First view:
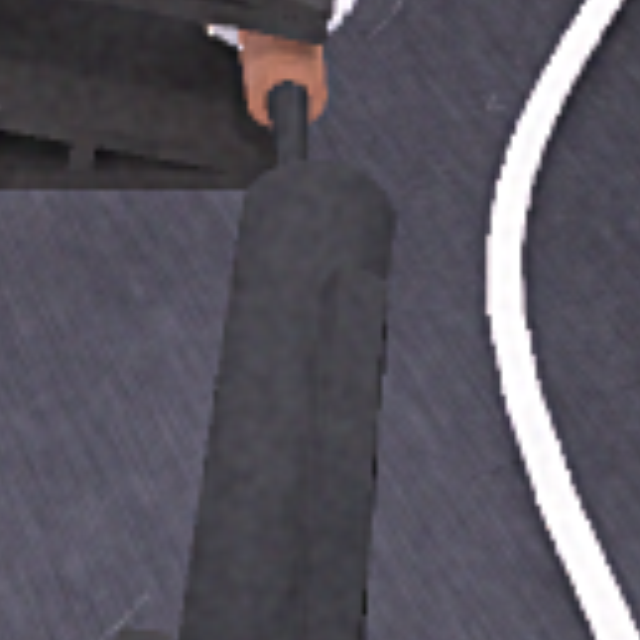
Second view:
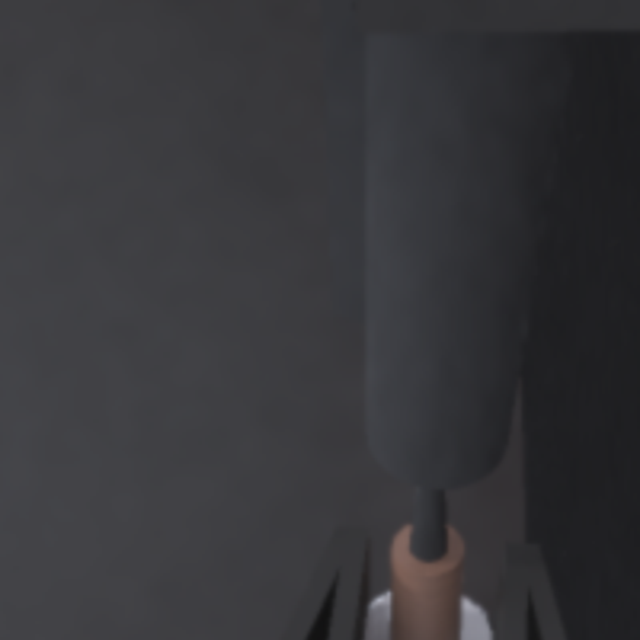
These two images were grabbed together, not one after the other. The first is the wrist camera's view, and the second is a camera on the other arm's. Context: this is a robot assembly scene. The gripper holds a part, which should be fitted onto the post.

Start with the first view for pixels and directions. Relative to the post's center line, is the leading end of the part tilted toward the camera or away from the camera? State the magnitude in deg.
1 degree away

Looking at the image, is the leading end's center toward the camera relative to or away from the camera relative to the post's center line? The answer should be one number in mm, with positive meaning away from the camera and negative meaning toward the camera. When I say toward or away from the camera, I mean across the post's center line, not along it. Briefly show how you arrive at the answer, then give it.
The first view: leading end at (317, 215), post at (296, 179)
The second view: leading end at (437, 433), post at (431, 474)
Let g be the gap along the axis, d the offset away from the first view's camera, and s the offset to the right in the first view
s ≈ 1.2 mm
In the first view it looks 2.6 mm out along the axis: 0.69 g + 0.73 d - 0.01 s = 2.6
In the second view it looks 0.4 mm across the axis (right is positive): 0.96 d - 0.28 s = 0.4
Solving: g = 3.0 mm, d = 0.8 mm
=> 0.8

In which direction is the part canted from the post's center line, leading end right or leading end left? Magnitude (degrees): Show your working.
Leading end at (317, 215)
30 mm back along its center line: (278, 575)
If it were straight, that would be at (362, 577)
The difference has a component of 83.4 px left
At about 16.97 px/mm, that's 83.4 / 16.97 = 4.9 mm
Its tail end leans asin(4.9 / 30) = 9° that way, so its leading end points right
=> 9 degrees right
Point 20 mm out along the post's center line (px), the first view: (321, 401)
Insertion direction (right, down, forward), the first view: [-0.06, -0.81, 0.58]
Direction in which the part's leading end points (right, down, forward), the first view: [0.10, -0.81, 0.58]
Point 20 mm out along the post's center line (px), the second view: (439, 252)
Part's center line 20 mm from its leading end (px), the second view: (454, 232)
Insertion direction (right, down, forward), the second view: [-0.02, 0.72, 0.70]
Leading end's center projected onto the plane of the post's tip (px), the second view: (436, 462)
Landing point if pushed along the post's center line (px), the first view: (314, 185)

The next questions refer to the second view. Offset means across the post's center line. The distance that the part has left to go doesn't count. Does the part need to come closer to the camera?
Yes.

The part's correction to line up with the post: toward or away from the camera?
Toward
